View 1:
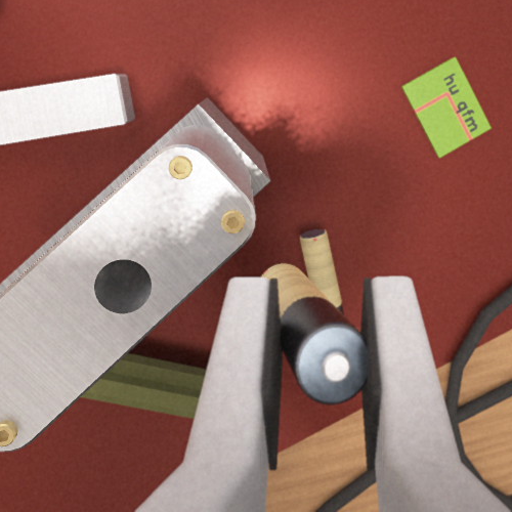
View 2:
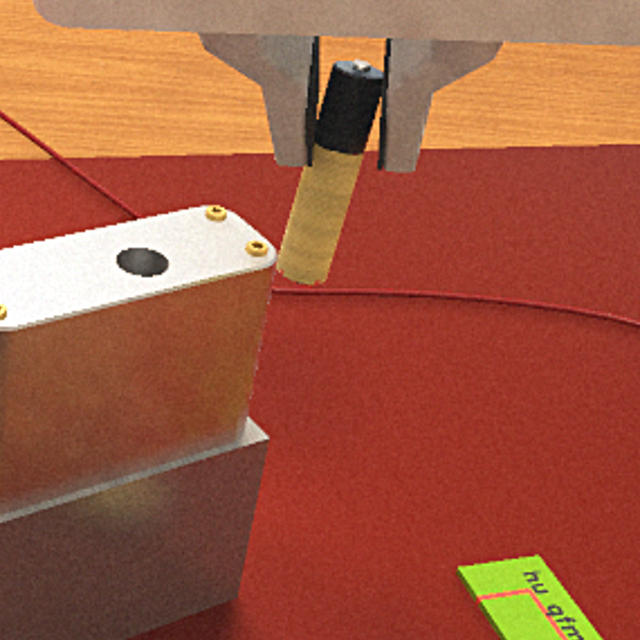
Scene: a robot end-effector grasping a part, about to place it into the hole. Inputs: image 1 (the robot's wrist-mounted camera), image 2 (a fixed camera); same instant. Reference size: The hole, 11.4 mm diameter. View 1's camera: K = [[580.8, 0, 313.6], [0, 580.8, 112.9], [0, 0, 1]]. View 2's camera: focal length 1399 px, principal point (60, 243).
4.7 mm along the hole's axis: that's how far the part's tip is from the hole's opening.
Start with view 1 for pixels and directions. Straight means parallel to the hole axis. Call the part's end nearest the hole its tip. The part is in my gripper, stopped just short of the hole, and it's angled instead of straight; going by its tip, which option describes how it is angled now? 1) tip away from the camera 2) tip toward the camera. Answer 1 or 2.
1

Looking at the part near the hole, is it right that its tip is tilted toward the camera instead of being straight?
No

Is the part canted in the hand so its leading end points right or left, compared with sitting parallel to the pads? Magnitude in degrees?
left, 13°

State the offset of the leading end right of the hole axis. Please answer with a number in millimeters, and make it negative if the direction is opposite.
32
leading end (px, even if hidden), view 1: (282, 289)
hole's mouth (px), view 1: (123, 286)
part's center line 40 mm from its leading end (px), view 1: (327, 354)
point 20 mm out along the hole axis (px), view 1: (100, 328)
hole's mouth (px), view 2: (142, 261)
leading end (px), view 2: (300, 273)
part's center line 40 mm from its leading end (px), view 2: (354, 88)
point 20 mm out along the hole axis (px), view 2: (153, 178)
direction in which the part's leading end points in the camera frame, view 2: [-0.19, 0.89, 0.42]
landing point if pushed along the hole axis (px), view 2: (296, 293)
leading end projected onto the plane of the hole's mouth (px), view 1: (280, 281)
